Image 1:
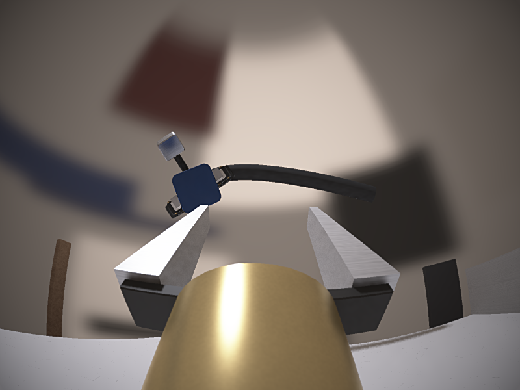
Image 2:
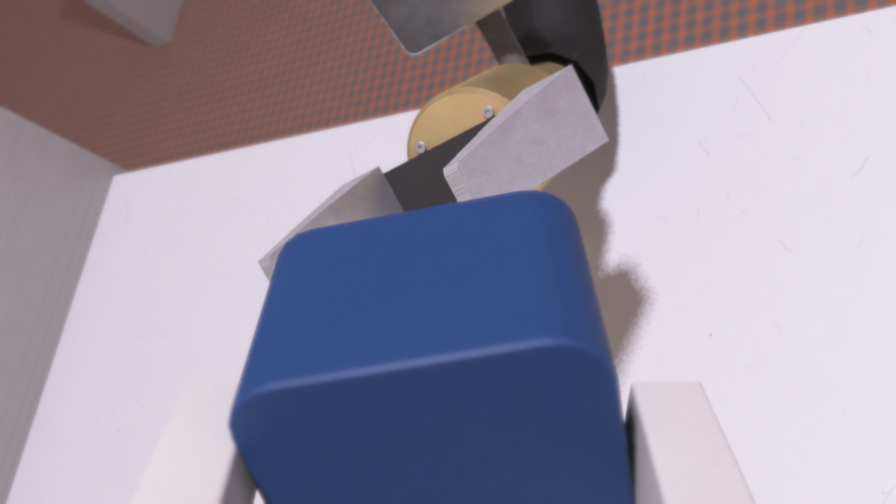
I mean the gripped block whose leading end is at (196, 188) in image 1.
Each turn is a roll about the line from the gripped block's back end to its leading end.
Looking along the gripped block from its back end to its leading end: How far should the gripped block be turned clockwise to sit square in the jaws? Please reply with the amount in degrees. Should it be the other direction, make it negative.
+12
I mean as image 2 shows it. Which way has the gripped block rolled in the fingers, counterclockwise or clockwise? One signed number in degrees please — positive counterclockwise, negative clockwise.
+12
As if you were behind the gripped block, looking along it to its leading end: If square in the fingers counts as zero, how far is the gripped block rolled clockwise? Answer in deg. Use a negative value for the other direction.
-12
